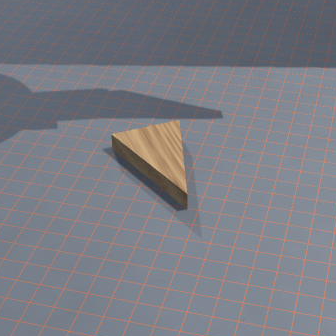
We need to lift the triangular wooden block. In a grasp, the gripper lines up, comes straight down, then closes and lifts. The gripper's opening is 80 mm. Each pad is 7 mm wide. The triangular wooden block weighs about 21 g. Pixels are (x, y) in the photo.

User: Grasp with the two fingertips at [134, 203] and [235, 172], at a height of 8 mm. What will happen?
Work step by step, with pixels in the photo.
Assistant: Way in: clear.
The fingers overlap it by 6 mm from their tips.
Width at the pads: 9 mm
Once gripped, the pads press on it about 15° from head-on.
Weight: about 21 g
Center of mass: [158, 155], 46 mm horizontally from the middle of where it's gripped
The pads can hold that.
Answer: It's held firmly, and lifts cleanly.
